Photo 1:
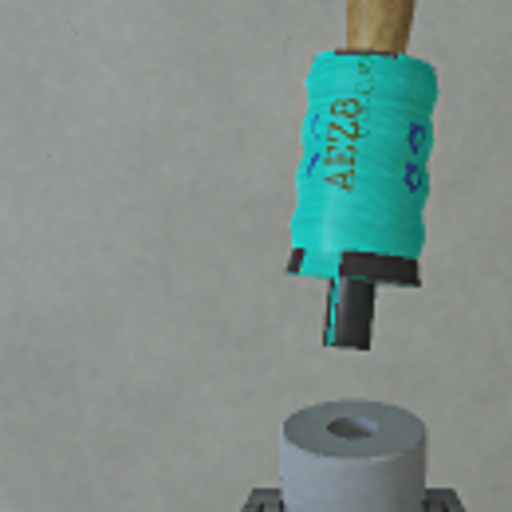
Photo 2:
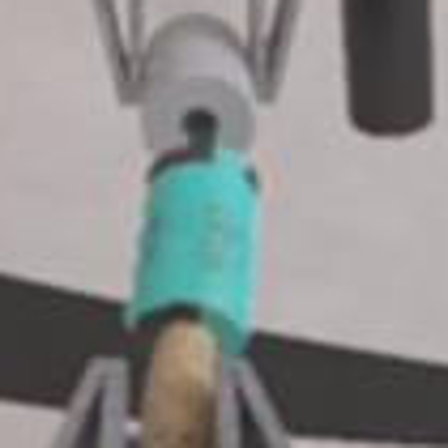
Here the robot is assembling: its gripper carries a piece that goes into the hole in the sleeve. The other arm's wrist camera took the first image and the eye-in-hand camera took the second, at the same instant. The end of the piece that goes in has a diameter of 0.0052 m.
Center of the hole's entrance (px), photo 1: (353, 427)
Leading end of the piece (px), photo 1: (346, 348)
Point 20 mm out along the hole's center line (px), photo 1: (353, 262)
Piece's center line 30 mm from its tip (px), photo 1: (372, 81)
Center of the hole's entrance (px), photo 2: (199, 125)
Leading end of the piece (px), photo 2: (206, 142)
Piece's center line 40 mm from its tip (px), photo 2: (180, 395)
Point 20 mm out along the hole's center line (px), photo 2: (202, 194)
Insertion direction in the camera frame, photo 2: [0.01, -0.32, 0.95]
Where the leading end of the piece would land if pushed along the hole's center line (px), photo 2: (204, 106)
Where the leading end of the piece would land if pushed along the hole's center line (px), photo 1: (346, 439)

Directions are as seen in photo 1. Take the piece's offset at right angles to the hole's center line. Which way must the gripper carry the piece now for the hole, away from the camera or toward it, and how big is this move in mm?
Away from the camera, 3 mm.

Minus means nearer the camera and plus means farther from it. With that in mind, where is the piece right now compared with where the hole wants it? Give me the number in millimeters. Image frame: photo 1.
-3 mm

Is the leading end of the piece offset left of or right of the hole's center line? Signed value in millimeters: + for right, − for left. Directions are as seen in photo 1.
-1

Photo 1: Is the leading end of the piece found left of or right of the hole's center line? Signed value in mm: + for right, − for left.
-1

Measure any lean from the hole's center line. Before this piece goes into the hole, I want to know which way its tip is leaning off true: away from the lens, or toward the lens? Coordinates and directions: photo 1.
Toward the lens

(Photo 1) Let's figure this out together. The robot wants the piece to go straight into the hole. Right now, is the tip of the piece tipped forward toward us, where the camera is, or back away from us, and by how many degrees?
Forward toward us, 19 degrees.
